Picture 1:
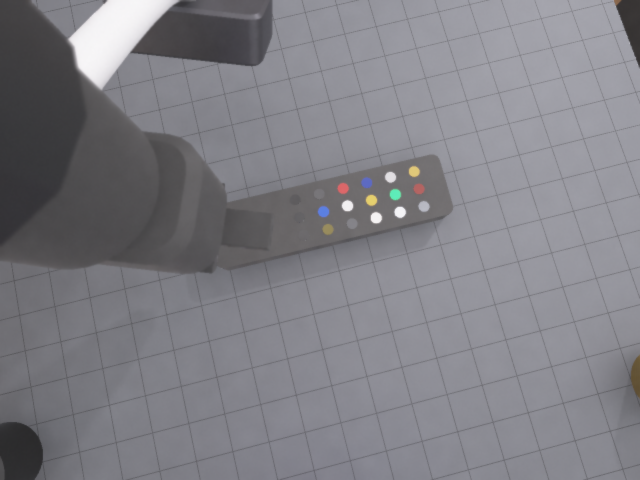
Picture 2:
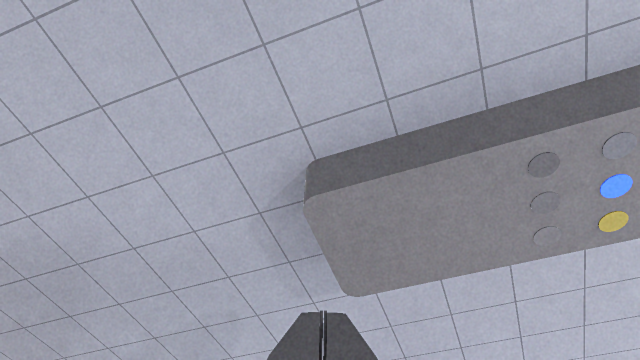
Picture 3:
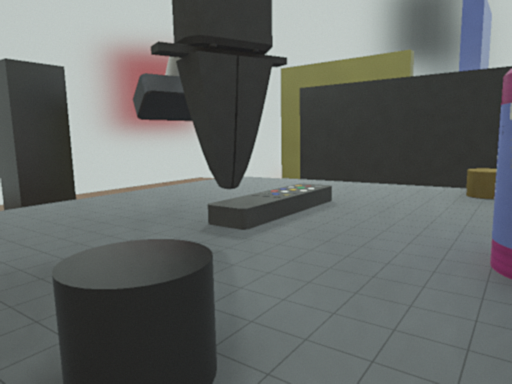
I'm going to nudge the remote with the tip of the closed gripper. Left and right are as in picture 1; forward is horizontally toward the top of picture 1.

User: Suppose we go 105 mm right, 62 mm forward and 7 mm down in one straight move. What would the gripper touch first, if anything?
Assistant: Nothing
